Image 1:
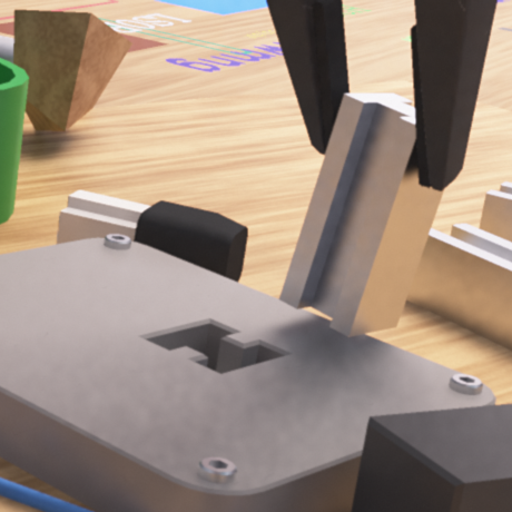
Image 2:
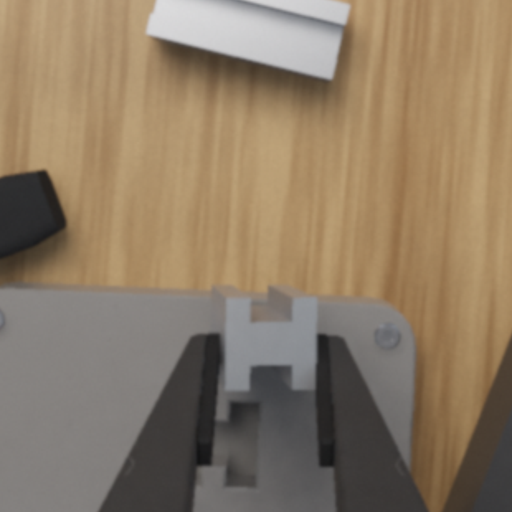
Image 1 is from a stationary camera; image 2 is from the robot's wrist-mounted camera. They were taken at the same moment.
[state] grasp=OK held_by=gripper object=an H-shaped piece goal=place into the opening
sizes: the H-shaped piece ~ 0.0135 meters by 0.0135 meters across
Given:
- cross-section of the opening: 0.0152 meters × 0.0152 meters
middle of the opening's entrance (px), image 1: [215, 344]
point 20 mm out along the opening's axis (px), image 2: [208, 478]
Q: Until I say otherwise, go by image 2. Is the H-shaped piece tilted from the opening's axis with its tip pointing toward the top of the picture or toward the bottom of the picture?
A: down
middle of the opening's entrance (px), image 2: [215, 444]
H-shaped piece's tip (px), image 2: [249, 323]
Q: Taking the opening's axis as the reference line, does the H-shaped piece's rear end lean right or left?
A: right
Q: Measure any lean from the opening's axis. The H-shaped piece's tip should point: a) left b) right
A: b
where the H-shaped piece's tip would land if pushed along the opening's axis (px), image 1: [334, 330]
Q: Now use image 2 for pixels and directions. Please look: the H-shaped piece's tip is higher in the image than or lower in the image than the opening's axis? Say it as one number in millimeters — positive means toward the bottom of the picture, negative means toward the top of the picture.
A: -22
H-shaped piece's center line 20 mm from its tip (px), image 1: [378, 193]
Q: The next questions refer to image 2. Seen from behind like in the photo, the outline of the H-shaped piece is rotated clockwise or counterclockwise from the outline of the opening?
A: counterclockwise
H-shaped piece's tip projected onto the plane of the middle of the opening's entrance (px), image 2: [249, 320]
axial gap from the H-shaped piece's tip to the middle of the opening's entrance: 3 mm
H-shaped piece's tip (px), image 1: [337, 313]
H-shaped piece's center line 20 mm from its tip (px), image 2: [261, 334]
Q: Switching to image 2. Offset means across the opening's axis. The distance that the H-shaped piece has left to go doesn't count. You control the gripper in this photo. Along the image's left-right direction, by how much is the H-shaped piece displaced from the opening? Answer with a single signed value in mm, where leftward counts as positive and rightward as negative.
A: -6 mm
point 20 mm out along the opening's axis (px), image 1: [235, 215]
